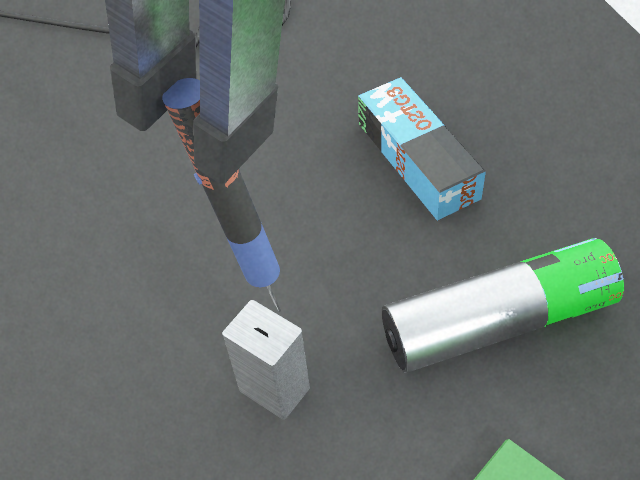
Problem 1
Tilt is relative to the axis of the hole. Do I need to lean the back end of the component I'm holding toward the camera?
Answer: Yes.

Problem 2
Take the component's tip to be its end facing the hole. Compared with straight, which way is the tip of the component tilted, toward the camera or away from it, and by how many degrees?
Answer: Toward the camera, 9°

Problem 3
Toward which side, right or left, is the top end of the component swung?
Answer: left

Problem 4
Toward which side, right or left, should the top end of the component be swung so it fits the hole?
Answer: right

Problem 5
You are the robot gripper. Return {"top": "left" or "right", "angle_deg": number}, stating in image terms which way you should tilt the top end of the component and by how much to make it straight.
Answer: {"top": "right", "angle_deg": 9}

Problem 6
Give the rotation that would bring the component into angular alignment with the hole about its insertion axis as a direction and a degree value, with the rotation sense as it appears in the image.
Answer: anticlockwise 28 deg

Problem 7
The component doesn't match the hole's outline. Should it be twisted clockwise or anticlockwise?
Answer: anticlockwise

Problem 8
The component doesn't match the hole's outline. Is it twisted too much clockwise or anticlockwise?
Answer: clockwise

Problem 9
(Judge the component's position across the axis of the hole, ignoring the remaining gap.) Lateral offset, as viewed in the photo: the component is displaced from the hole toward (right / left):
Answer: Right

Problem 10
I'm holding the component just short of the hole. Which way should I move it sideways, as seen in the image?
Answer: Left.

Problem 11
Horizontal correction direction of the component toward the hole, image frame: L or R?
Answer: L
